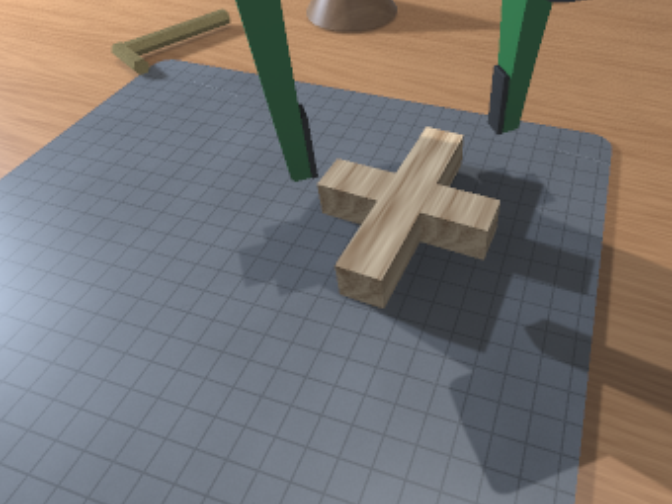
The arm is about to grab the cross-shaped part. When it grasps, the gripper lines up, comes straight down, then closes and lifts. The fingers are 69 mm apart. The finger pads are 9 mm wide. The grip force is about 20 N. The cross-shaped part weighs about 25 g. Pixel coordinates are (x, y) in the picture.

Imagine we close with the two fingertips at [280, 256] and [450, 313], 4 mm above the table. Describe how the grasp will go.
It's held firmly, and lifts cleanly.
